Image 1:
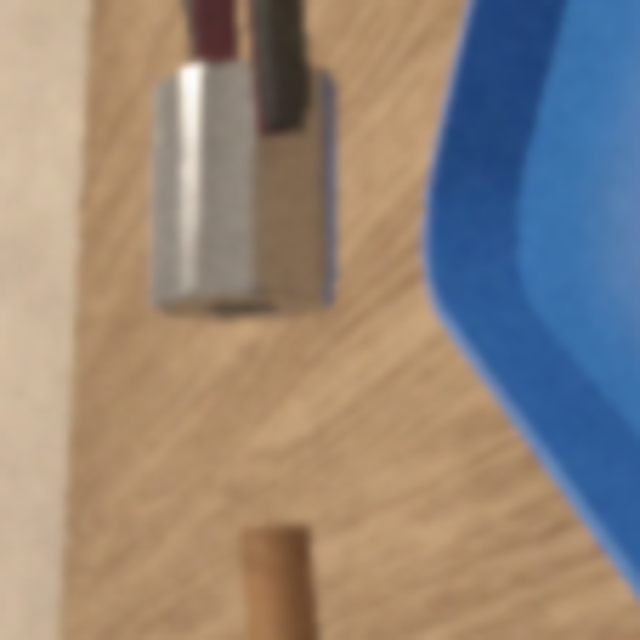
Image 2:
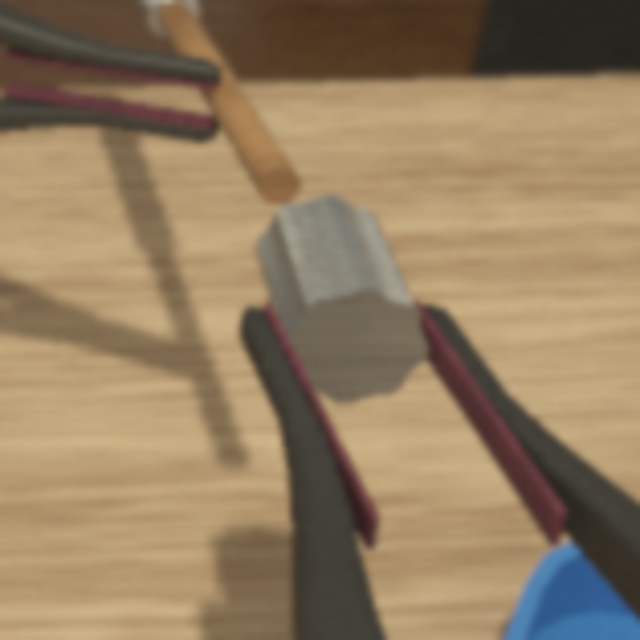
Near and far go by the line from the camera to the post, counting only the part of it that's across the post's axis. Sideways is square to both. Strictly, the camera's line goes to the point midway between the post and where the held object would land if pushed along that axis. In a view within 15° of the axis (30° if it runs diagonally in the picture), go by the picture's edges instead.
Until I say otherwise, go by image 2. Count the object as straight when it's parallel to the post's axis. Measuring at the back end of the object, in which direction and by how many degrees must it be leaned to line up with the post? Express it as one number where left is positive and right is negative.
-7°

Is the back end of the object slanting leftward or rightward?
It slants leftward.

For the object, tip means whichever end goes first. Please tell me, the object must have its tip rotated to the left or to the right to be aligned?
To the left.

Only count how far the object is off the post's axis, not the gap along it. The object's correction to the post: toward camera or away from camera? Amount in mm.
Away from camera, 1.8 mm.
